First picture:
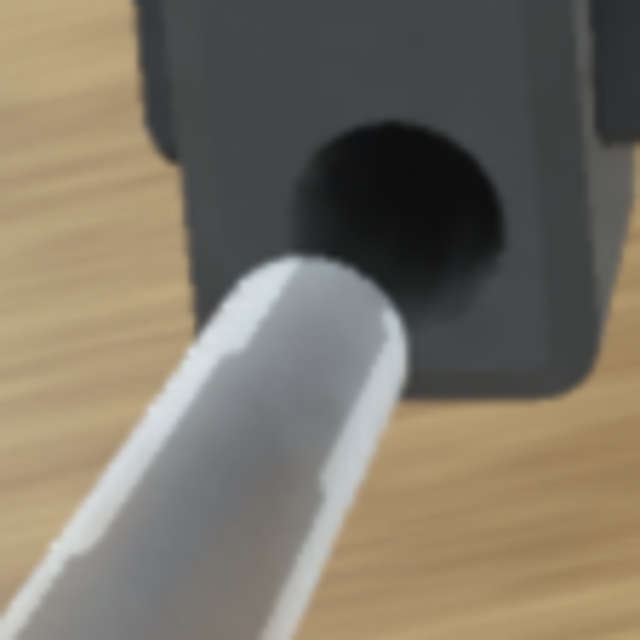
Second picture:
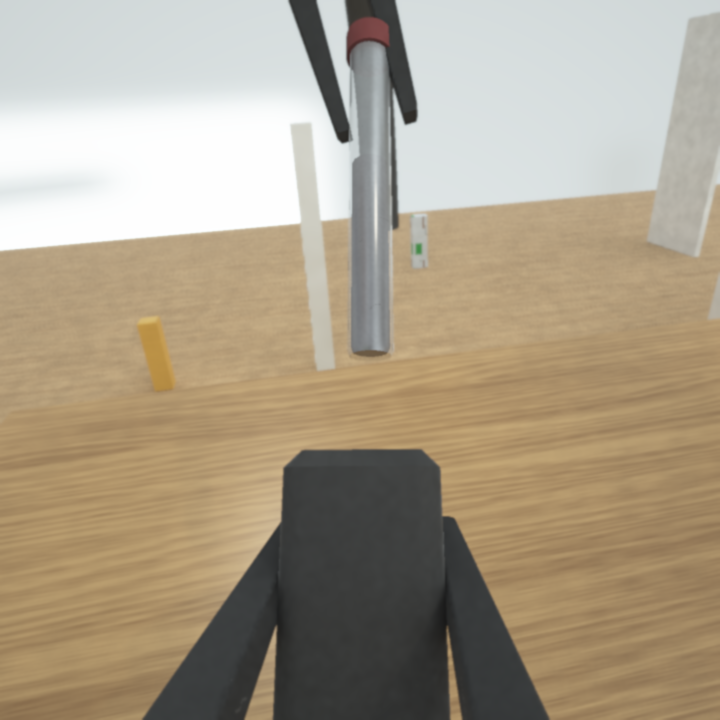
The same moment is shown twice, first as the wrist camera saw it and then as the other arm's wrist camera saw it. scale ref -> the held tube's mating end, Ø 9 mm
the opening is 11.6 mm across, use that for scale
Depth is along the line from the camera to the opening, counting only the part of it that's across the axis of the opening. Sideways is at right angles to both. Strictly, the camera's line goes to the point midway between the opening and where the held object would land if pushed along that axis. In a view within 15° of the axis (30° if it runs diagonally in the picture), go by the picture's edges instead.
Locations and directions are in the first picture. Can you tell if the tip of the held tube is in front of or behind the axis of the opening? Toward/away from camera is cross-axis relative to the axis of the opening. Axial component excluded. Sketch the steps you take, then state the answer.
The first picture: tip at (313, 347), opening at (395, 227)
The second picture: tip at (370, 356), opening at (363, 461)
Let g be the gap along the axis, d the offset away from the first picture's camera, and s the offset to the right in the first picture
s ≈ -0.7 mm
In the first picture it looks 6.8 mm out along the axis: 0.28 g + 0.96 d + 0.01 s = 6.8
In the second picture it looks 19.9 mm out along the axis: 1.0 g - 0.06 d - 0.04 s = 19.9
Solving: g = 19.9 mm, d = 1.3 mm
Final answer: behind
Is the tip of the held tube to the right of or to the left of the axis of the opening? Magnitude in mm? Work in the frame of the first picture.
left, 0.7 mm
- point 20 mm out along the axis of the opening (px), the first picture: (339, 330)
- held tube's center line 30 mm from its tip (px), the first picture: (184, 573)
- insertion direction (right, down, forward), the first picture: [0.29, -0.12, 0.95]
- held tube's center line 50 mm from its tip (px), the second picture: (369, 137)
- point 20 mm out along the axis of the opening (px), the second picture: (363, 355)
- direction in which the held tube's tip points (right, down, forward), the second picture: [0.00, 0.96, -0.27]
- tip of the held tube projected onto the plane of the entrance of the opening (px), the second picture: (370, 461)
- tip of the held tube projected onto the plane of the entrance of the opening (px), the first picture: (372, 241)
